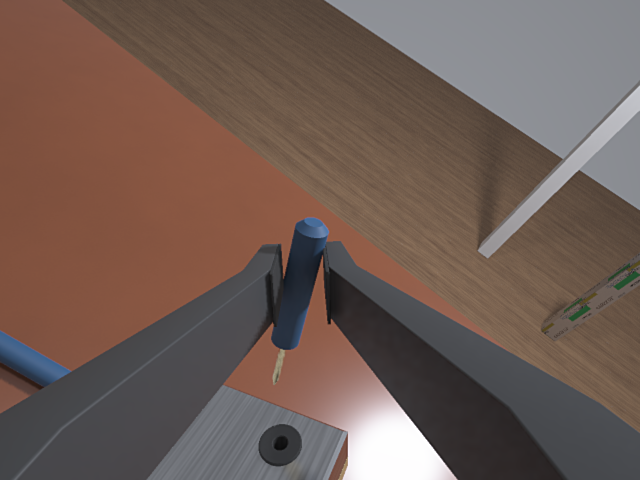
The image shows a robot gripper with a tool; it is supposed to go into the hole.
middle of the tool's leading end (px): (274,384)
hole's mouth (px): (280,442)
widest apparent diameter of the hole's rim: 15 px
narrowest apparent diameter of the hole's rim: 14 px
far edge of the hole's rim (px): (279,436)
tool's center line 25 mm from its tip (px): (286,332)
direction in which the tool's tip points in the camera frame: [-0.21, 0.83, 0.52]
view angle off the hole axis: 33 degrees
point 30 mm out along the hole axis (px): (272,386)
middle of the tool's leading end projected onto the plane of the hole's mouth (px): (279,420)
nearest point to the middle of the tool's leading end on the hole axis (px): (274,406)

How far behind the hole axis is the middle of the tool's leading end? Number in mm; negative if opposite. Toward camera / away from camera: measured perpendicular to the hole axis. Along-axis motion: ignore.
+9

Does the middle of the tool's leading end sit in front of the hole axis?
no

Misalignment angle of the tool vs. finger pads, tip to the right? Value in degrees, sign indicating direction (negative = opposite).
-14

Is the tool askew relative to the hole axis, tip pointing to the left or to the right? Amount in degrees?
left, 14 degrees

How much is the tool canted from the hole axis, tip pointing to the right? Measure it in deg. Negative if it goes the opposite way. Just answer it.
-14
